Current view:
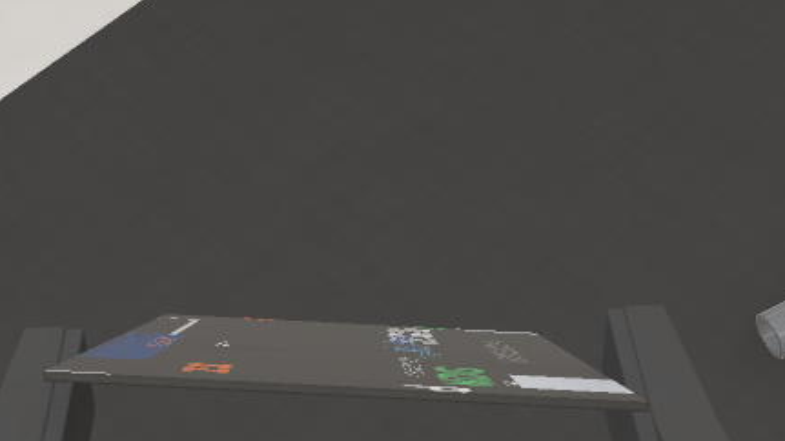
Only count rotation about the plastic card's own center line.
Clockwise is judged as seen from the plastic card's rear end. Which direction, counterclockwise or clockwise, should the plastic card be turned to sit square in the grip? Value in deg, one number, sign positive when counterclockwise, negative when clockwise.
+5

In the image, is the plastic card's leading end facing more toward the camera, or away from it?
Away

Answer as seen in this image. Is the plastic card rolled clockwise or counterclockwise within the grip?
Clockwise

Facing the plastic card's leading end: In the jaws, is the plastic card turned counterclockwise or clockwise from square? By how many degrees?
5 degrees counterclockwise

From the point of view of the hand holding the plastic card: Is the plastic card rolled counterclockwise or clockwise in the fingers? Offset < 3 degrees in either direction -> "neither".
Clockwise
